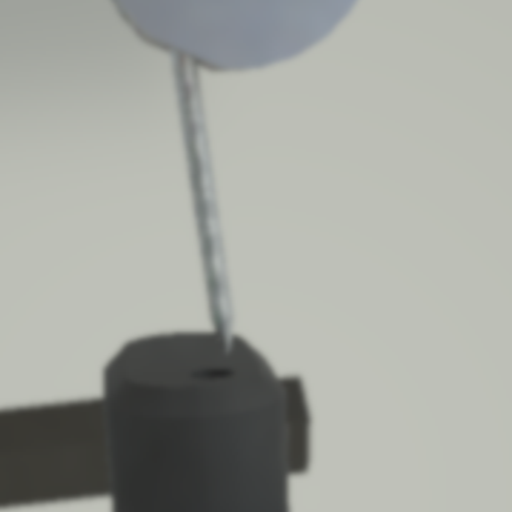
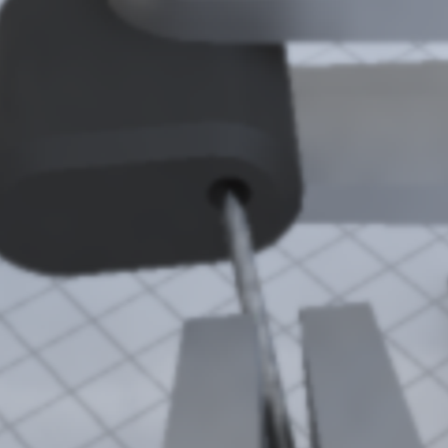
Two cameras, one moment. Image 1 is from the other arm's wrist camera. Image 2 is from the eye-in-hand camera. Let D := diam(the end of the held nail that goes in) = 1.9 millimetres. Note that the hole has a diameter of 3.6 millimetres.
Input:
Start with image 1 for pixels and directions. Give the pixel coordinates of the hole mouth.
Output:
(212, 373)

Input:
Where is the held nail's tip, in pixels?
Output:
(227, 352)

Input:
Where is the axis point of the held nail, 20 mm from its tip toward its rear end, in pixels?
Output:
(189, 94)

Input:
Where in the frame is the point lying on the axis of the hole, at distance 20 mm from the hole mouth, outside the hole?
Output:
(198, 113)

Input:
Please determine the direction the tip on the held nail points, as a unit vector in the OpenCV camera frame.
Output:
[0.14, 0.91, 0.40]

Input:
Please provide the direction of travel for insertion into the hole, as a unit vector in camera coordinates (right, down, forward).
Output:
[0.05, 0.95, 0.30]

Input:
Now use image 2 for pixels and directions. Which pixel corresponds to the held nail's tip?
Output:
(229, 193)

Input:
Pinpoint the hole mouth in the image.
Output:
(229, 194)

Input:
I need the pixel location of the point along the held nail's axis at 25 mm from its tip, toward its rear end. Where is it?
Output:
(279, 431)

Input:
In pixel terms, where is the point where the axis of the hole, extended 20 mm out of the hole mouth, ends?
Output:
(240, 360)

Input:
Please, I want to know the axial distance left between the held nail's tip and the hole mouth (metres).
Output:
0.0016 m

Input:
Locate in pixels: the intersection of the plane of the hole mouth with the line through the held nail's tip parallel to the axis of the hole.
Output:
(228, 181)

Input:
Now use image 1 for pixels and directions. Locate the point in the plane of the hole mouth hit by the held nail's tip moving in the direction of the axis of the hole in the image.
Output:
(228, 372)

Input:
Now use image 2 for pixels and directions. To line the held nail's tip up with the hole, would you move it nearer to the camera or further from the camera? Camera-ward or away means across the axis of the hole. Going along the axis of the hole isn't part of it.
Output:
Further

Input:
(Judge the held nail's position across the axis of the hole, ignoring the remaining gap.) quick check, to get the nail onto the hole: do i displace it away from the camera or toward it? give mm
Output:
away from the camera, 1.3 mm

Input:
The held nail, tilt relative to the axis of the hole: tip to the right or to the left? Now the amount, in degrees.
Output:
Left, 5°

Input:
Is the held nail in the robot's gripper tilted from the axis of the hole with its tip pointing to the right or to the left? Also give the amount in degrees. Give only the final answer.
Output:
Left, 5°

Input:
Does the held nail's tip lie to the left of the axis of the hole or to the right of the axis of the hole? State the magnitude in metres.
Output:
0.0000 m

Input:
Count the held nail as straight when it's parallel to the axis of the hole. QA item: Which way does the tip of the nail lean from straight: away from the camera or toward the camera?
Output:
The tip leans 6° toward the camera.

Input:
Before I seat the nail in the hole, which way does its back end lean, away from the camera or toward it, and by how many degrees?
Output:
Away from the camera, by 6 degrees.

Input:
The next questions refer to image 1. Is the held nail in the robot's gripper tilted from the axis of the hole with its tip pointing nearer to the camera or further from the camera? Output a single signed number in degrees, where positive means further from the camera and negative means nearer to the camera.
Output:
6
